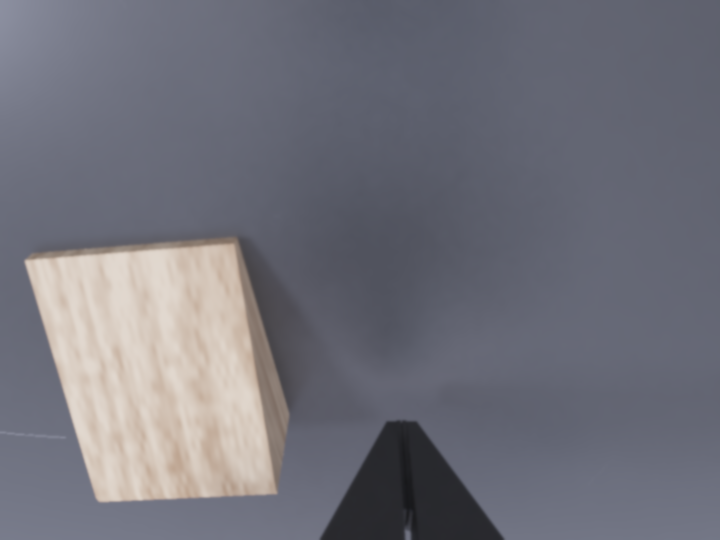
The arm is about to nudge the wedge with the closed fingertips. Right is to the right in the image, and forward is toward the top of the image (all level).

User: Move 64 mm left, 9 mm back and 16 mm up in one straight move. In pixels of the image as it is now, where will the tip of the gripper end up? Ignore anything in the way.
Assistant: [160, 501]

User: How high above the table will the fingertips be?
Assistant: 30 mm

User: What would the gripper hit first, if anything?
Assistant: The wedge
